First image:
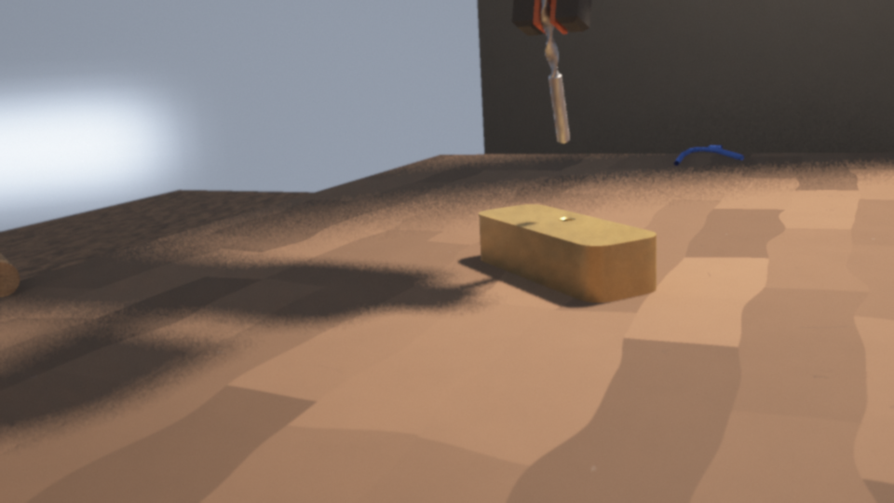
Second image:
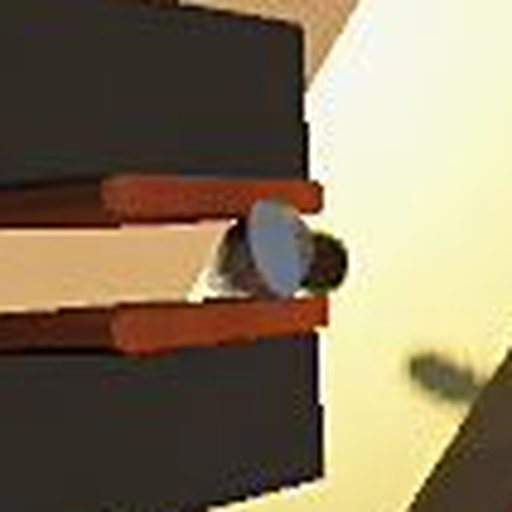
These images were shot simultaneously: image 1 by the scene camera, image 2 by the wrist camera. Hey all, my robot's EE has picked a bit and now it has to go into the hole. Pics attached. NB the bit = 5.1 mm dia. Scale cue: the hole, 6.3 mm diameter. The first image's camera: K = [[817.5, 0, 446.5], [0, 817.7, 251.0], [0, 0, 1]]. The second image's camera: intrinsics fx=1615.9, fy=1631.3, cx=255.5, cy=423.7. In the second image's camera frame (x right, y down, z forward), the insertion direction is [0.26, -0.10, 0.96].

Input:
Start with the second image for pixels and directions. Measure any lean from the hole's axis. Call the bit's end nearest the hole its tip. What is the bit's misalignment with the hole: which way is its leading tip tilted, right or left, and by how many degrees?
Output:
Left, 18 degrees
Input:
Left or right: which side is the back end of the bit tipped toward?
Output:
Right
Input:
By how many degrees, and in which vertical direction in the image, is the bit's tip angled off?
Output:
2° down
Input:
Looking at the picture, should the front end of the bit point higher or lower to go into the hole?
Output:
higher
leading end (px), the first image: [563, 141]
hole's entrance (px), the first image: [566, 219]
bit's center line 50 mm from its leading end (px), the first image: [546, 16]
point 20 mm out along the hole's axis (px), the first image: [565, 170]
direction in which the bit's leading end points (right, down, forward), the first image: [0.19, 0.85, 0.49]
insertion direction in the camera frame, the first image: [0.06, 0.97, 0.23]
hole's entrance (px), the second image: [317, 263]
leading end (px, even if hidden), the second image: [233, 272]
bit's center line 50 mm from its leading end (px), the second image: [263, 256]
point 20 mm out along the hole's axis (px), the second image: [270, 264]
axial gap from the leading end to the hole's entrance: 0.0317 m
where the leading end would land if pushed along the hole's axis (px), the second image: [314, 269]
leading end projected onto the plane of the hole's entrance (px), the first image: [565, 219]
